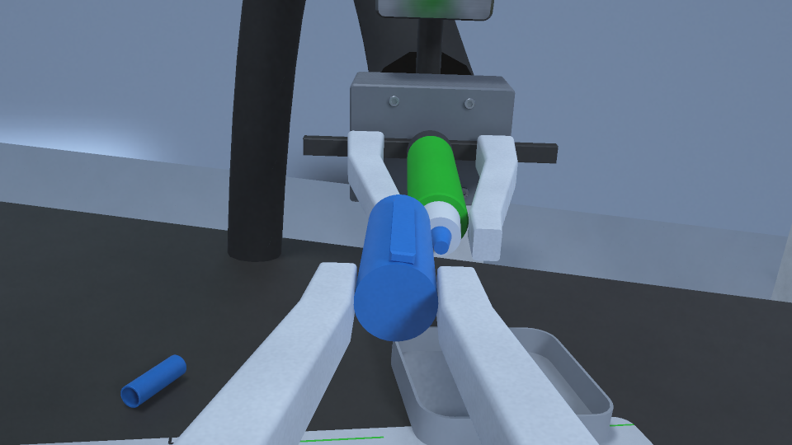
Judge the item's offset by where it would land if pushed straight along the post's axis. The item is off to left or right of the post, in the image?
Left

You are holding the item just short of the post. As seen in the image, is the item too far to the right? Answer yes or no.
No

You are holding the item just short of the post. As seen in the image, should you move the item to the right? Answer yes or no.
Yes

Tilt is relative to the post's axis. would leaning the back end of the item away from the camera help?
yes

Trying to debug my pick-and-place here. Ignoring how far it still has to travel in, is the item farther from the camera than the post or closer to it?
Closer

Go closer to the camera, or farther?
Farther.

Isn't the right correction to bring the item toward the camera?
No
